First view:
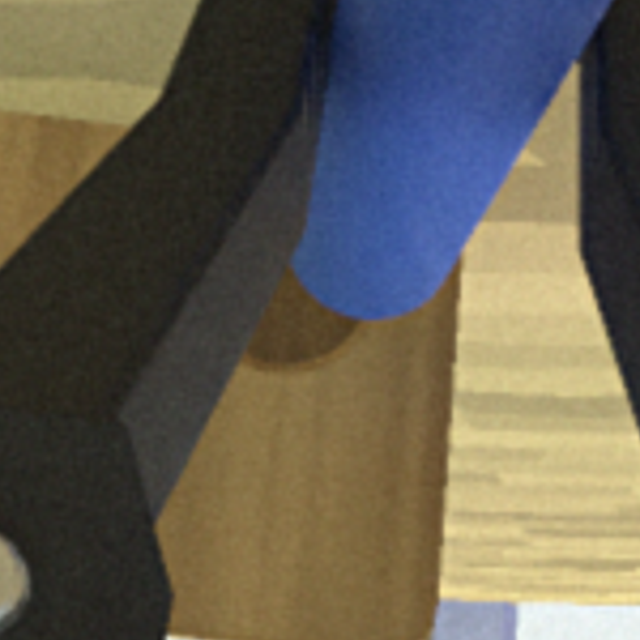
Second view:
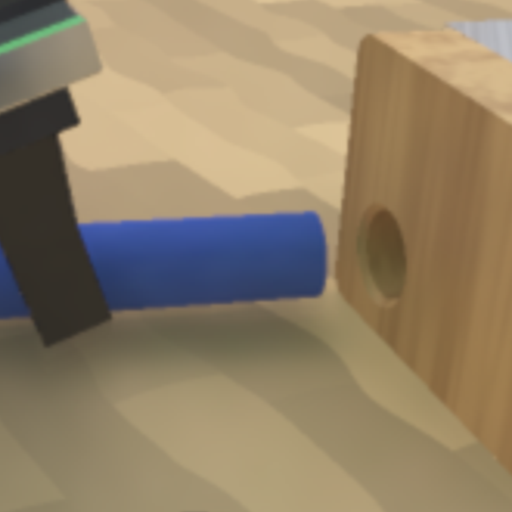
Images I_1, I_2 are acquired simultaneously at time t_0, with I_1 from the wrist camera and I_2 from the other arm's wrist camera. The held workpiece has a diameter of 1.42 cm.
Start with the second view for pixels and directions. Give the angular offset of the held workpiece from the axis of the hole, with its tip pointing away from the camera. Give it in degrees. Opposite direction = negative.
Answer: -7.2

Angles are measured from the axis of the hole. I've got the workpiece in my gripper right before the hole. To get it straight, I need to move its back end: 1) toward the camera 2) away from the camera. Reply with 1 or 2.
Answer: 1

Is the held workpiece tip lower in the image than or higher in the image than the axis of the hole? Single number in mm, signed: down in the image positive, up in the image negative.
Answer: -1.5

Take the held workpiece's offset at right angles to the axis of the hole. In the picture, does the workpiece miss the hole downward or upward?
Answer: It misses upward in the picture.

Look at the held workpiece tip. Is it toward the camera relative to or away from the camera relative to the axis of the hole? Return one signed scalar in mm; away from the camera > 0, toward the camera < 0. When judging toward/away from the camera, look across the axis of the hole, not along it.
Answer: +7.7

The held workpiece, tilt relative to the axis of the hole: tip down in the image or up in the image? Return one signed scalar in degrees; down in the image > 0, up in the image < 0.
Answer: +3.3

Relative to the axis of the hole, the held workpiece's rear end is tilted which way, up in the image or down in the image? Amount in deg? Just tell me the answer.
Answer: up, 3.3°

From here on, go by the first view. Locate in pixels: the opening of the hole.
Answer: (286, 282)

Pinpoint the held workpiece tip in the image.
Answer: (370, 239)

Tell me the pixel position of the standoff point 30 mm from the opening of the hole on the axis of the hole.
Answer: (255, 168)

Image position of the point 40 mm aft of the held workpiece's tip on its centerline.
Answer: (448, 46)

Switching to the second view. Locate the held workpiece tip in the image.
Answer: (314, 254)

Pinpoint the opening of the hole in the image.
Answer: (380, 255)

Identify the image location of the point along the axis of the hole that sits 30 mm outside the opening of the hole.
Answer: (207, 277)

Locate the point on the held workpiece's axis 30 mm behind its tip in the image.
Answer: (134, 265)

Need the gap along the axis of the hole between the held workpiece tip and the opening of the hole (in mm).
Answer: 8.2 mm

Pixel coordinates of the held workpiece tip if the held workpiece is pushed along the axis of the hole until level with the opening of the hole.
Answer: (359, 249)

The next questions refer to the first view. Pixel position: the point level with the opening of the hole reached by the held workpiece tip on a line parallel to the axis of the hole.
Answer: (372, 265)

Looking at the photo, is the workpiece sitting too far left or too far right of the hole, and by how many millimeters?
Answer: Too far right, 7.9 mm

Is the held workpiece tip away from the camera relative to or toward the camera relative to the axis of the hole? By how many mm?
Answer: away, 0.2 mm

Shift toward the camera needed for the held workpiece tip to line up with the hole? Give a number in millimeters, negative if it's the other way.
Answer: +0.2
